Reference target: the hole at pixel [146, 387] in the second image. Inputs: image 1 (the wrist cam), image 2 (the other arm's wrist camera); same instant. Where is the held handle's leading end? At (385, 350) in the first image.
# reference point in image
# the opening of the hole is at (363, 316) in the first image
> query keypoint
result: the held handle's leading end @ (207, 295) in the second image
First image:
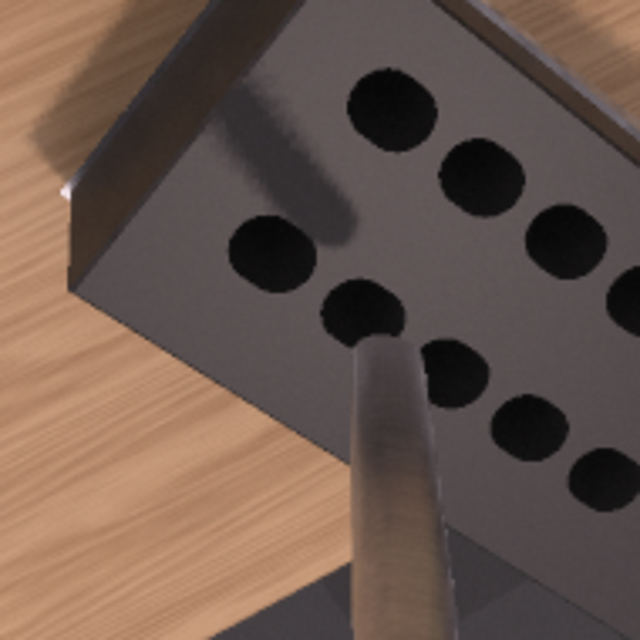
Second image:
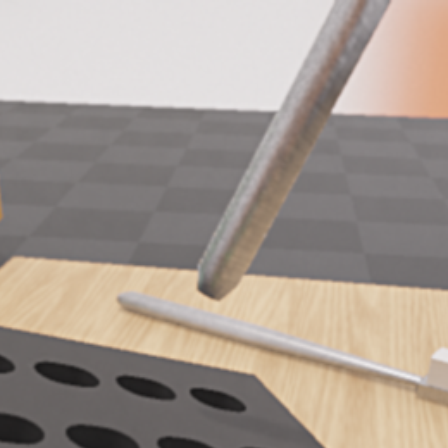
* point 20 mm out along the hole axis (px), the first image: (388, 386)
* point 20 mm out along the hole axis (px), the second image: (177, 290)

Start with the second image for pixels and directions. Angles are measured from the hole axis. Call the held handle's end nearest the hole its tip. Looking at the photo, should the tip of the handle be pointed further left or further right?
It should be pointed further right.

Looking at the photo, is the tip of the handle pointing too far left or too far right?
It's pointing too far left.

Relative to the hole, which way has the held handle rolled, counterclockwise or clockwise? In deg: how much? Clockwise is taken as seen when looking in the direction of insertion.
counterclockwise, 28 degrees
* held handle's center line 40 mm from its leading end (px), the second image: (323, 76)

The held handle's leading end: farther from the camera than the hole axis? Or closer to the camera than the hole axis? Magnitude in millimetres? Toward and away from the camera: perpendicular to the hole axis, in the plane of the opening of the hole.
closer, 1.9 mm

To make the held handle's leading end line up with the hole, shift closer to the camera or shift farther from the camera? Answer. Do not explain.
farther

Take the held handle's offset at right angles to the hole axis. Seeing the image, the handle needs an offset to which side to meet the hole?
The left

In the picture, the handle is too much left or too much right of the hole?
Too much right
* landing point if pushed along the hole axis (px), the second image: (172, 400)
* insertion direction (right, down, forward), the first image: [-0.17, -0.42, 0.89]

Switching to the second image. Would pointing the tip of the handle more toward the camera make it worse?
Yes

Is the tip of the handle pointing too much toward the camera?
Yes
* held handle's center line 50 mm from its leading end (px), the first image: (399, 547)
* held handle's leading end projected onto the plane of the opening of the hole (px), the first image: (359, 278)

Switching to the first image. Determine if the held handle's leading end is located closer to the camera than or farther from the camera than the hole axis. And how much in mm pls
closer, 5.8 mm
